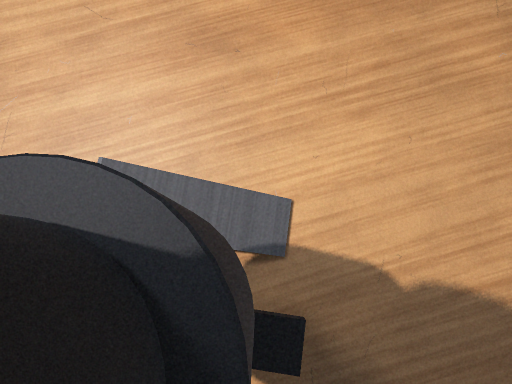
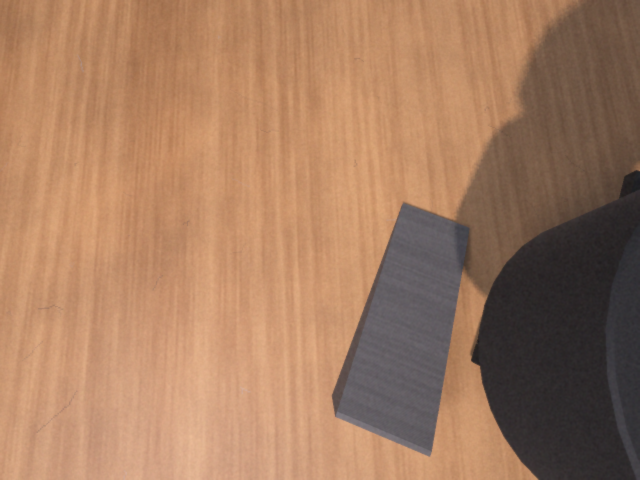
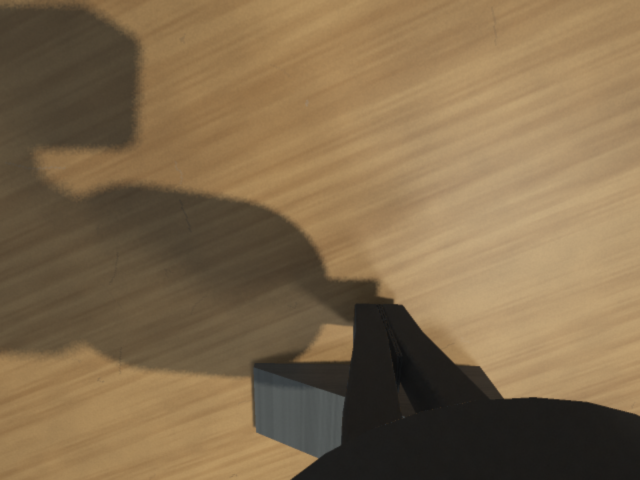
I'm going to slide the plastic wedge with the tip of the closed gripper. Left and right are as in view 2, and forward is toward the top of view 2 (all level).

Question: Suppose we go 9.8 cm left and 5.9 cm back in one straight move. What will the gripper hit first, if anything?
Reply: The plastic wedge
